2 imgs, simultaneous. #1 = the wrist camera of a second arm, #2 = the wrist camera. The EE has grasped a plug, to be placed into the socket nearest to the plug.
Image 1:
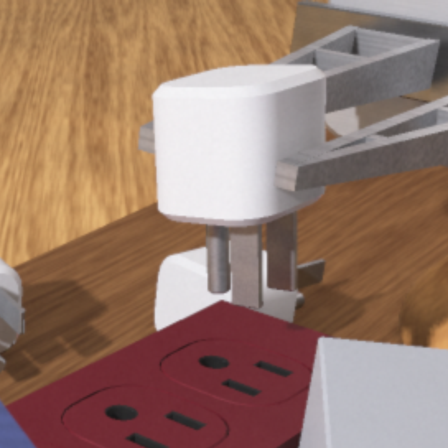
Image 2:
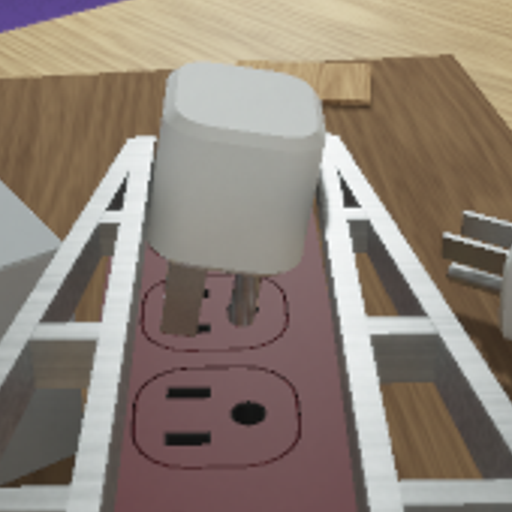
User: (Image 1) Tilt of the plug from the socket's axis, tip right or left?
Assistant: right
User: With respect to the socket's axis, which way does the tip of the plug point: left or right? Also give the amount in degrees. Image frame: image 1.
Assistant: right, 9 degrees
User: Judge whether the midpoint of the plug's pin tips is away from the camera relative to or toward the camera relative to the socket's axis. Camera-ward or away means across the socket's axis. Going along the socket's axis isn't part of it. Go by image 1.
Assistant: toward
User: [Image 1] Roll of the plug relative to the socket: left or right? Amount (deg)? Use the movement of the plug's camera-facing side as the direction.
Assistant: left, 1 degree
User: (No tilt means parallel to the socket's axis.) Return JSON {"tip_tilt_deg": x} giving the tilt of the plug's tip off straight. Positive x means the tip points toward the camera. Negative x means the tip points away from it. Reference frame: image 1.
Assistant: {"tip_tilt_deg": 5}
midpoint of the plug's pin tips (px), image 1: (243, 294)
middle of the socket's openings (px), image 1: (236, 370)
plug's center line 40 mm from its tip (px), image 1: (239, 92)
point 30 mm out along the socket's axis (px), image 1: (255, 236)
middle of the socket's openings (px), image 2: (216, 414)
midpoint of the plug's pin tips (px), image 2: (207, 317)
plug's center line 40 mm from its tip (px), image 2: (243, 114)
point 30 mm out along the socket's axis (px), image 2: (212, 274)
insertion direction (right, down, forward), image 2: [0.01, 0.91, 0.42]
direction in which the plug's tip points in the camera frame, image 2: [-0.16, 0.90, 0.40]
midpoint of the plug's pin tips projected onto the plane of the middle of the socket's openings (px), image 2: (210, 401)
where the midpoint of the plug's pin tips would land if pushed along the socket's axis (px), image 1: (231, 377)
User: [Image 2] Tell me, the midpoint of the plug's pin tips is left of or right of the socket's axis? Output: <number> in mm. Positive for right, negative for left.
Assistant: -1.0
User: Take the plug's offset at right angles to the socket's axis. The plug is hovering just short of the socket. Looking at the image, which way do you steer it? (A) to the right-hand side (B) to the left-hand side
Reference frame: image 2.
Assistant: A
